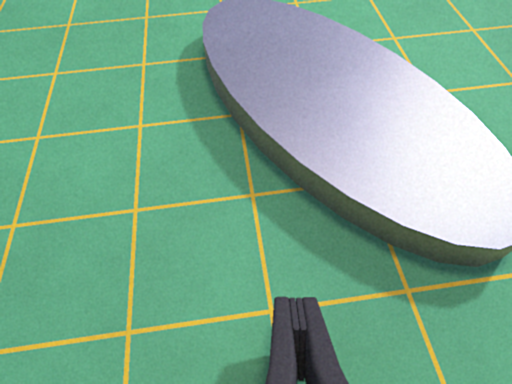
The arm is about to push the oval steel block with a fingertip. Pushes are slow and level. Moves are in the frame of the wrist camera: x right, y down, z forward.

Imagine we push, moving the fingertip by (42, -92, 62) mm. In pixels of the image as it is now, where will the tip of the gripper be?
(363, 95)

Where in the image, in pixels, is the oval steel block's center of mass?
(331, 100)

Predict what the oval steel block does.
It slides, and turns counterclockwise by about 25° (seen from above).

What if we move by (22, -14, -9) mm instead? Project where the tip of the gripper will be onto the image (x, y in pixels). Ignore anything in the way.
(369, 288)

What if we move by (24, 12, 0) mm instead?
(366, 358)

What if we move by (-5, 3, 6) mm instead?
(279, 323)

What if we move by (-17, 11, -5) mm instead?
(242, 361)

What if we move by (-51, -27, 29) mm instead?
(165, 231)
